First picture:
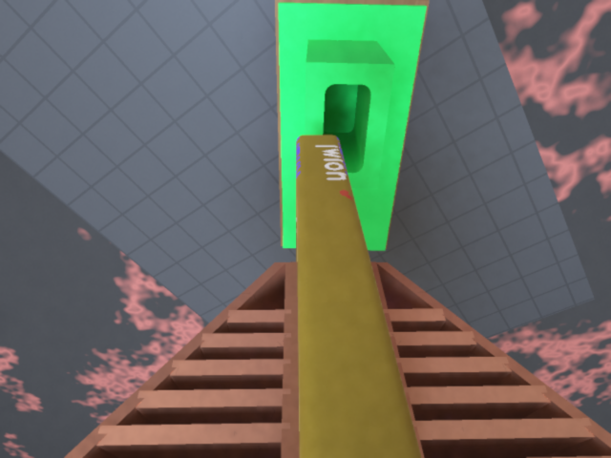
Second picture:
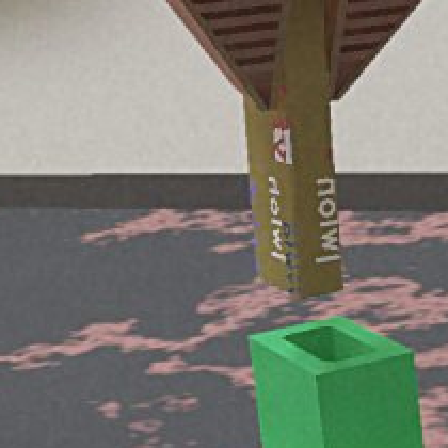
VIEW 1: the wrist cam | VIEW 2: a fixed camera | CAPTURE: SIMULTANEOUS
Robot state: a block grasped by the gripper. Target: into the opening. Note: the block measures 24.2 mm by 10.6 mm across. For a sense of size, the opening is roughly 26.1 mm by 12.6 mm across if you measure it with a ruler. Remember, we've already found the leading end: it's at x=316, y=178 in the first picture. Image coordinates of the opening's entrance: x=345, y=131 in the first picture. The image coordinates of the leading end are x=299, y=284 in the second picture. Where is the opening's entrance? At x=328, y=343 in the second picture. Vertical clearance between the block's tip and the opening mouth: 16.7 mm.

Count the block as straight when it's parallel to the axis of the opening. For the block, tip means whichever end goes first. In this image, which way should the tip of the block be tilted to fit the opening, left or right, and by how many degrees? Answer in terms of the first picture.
Right, 3 degrees

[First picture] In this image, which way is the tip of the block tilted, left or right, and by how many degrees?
Left, 3 degrees

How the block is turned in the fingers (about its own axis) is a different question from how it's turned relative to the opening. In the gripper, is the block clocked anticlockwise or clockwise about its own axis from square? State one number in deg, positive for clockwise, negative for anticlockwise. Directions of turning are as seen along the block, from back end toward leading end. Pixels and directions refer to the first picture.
0

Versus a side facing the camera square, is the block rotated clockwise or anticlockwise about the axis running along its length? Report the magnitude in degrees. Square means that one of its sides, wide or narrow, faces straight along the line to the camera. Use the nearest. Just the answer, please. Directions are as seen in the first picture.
7 deg clockwise

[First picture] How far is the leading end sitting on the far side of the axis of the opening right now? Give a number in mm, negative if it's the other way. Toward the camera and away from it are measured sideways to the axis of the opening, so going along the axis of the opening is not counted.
5.7

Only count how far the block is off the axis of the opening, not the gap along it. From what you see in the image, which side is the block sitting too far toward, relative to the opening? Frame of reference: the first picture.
The left

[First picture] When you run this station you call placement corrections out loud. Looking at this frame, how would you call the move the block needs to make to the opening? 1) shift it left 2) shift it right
2

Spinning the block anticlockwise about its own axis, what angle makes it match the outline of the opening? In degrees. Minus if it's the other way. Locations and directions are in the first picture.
0
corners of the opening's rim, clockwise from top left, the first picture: x=325, y=83, x=372, y=84, x=362, y=173, x=321, y=172
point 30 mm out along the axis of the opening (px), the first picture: x=353, y=180
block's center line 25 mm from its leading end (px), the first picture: x=322, y=234
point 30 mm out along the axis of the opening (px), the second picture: x=313, y=211
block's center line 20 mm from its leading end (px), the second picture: x=292, y=192
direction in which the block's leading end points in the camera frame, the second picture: [0.09, 0.98, 0.19]
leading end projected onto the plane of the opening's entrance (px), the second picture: x=308, y=358
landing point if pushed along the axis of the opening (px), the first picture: x=316, y=152

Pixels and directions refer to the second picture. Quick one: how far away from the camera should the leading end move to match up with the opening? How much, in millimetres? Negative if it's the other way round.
9.4

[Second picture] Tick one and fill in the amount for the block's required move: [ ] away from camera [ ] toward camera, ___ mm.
Away from camera, 9.4 mm
